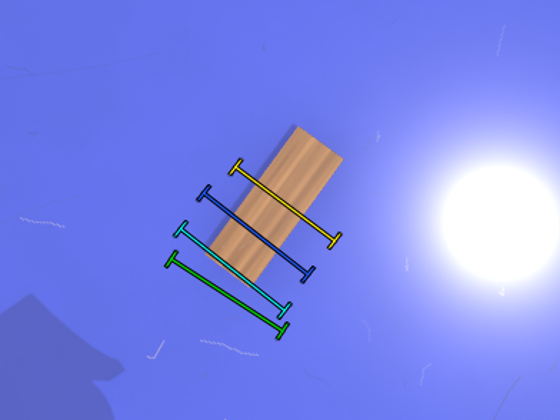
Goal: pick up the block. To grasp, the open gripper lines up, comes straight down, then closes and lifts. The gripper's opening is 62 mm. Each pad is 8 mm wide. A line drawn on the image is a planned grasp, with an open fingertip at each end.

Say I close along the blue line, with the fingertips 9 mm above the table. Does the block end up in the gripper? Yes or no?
Yes
